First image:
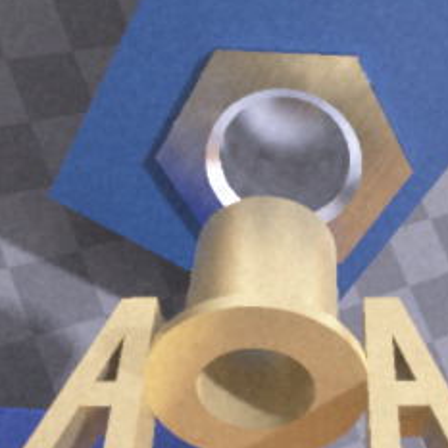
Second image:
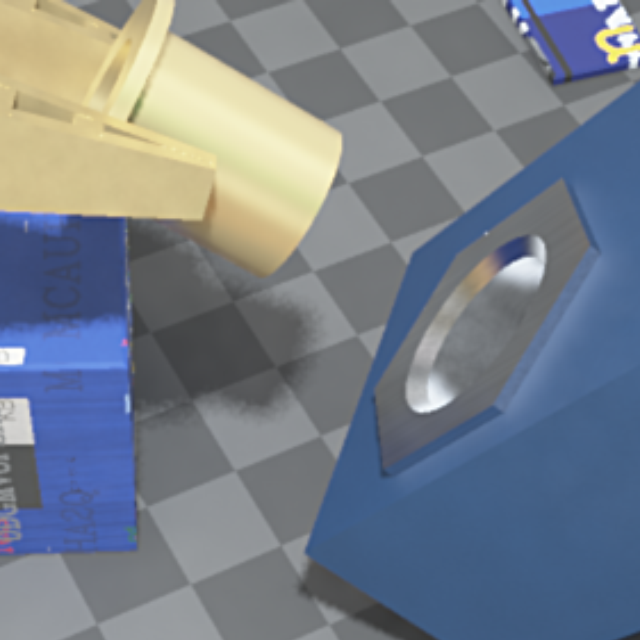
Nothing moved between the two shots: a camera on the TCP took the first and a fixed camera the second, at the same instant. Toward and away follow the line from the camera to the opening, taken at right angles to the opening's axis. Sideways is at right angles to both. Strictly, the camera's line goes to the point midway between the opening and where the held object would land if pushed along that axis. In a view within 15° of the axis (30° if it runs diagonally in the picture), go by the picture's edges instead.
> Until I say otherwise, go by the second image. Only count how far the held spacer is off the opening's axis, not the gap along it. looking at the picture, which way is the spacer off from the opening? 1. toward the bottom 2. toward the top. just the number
1
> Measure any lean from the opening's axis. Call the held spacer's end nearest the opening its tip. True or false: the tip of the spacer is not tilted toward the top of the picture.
False
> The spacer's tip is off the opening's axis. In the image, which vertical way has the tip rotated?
Up
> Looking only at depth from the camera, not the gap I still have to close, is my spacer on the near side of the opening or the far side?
It's on the far side.
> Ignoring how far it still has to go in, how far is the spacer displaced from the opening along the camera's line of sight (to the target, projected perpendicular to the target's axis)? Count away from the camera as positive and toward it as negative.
+1 mm
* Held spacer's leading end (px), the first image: [266, 254]
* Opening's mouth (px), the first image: [283, 165]
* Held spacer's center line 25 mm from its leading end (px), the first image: [257, 378]
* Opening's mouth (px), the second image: [473, 323]
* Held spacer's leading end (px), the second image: [297, 204]
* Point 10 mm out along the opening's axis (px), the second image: [413, 279]
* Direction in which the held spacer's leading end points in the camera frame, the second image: [0.85, 0.41, 0.34]
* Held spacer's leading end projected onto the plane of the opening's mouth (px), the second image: [467, 328]
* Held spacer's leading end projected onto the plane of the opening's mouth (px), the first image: [281, 171]
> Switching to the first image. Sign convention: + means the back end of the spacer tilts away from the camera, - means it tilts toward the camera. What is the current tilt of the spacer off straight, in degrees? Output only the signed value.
+5.3
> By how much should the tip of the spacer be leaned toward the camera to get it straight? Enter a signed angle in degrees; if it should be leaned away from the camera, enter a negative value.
-5.3°
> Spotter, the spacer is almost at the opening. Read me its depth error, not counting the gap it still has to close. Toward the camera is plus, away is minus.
-1 mm
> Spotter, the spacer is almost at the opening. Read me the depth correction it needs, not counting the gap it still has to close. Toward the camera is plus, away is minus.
+1 mm
